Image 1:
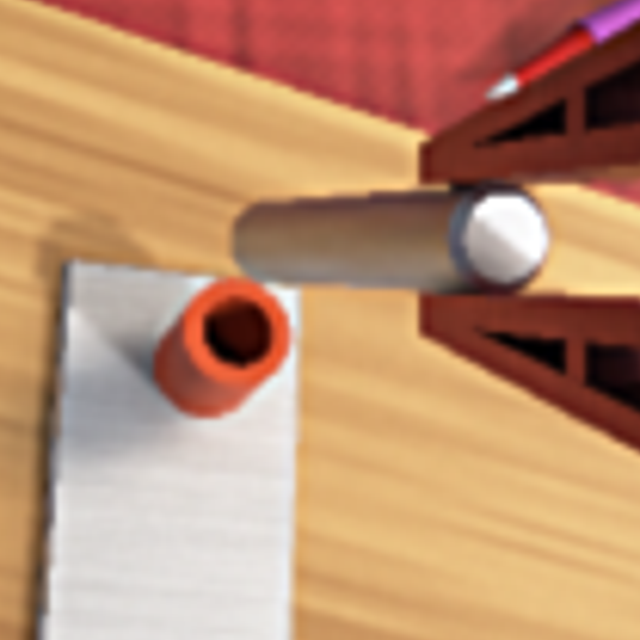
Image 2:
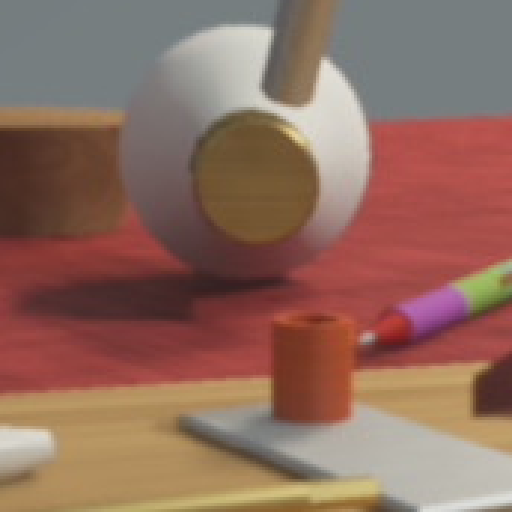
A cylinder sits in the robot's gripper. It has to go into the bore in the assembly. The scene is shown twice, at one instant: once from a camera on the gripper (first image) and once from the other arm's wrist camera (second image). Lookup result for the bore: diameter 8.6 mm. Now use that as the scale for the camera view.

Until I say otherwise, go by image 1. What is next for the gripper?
Tilt the cylinder's rear end 3° left and 18° up in the image, pivoting on its tip. Move the cylinder 6 mm right and 1 mm up in the image. Then guide it straight in.
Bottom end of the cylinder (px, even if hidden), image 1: [266, 242]
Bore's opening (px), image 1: [238, 331]
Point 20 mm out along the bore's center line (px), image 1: [288, 277]
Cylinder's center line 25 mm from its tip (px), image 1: [355, 240]
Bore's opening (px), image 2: [312, 318]
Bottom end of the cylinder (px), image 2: [284, 100]
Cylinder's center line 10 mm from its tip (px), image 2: [299, 35]
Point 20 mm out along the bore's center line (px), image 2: [313, 189]
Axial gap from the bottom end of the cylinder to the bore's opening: 34 mm
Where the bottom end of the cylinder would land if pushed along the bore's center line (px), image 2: [283, 323]
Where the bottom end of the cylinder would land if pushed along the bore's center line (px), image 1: [184, 338]
